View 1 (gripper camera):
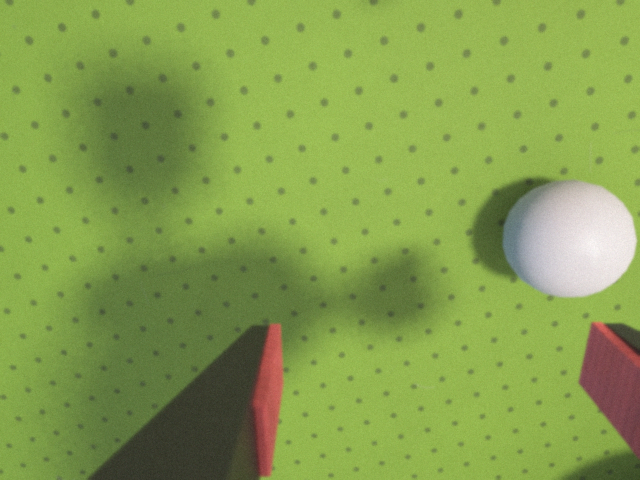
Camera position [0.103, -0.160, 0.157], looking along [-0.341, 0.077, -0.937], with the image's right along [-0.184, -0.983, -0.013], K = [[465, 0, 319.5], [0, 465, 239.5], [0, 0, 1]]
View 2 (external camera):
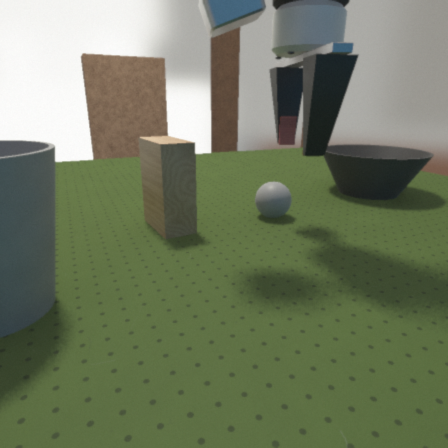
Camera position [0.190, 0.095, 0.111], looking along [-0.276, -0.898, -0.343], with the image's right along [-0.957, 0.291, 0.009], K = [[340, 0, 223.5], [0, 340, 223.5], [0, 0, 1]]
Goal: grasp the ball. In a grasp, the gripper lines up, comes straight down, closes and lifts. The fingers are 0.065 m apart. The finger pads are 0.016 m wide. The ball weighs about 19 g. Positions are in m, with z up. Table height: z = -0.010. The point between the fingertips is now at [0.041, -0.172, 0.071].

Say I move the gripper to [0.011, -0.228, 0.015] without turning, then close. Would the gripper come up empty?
Yes

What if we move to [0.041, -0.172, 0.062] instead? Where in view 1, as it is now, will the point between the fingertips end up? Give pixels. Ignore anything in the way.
[423, 330]

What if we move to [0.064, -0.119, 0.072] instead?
[167, 301]

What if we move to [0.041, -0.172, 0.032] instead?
[403, 276]

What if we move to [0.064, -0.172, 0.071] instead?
[420, 257]
